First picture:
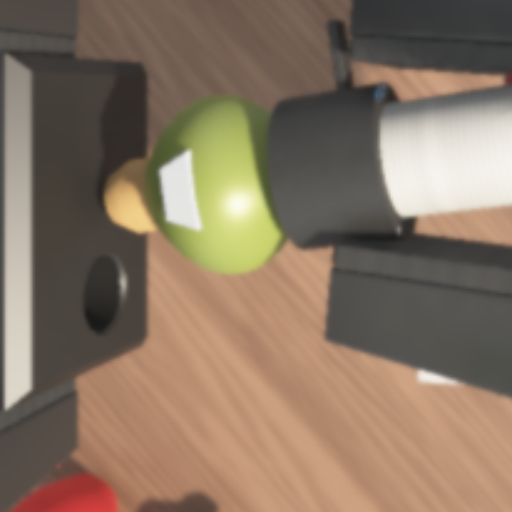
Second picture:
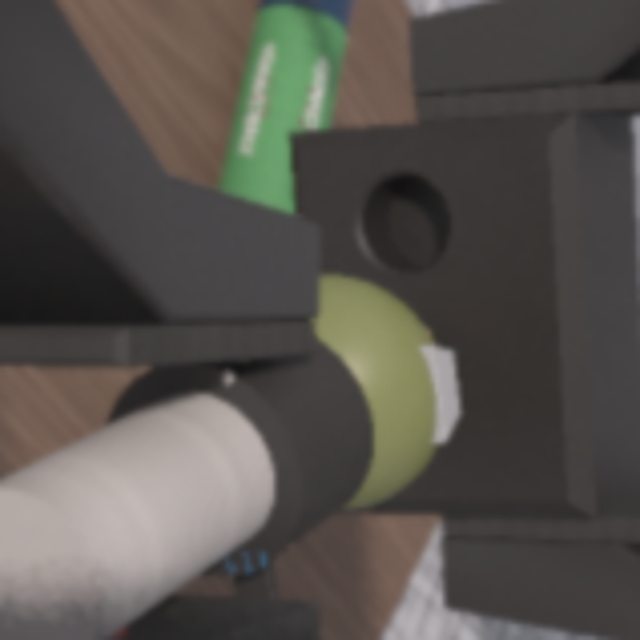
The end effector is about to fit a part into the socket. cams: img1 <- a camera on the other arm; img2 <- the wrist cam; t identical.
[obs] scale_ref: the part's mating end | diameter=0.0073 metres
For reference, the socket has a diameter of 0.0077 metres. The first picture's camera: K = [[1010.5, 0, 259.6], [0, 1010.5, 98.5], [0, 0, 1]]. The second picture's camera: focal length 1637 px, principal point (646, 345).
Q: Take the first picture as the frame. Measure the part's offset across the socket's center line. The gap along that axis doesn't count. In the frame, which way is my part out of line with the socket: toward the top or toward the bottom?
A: top
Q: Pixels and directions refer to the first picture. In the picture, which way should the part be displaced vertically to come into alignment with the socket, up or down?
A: Down
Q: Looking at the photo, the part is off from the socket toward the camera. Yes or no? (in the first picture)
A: Yes
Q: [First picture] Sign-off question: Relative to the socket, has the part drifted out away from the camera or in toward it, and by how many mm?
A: In toward the camera, 2.1 mm
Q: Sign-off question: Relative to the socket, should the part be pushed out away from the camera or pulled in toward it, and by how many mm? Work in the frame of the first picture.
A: Out away from the camera, 2.1 mm
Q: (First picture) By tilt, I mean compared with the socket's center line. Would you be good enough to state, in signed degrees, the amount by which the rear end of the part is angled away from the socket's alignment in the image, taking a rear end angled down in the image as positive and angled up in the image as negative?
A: -9°
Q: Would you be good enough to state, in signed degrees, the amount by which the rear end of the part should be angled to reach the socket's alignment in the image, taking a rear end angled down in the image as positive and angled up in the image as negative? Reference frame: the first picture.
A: +9°
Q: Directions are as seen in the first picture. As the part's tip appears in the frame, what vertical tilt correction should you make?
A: Tip tilted up
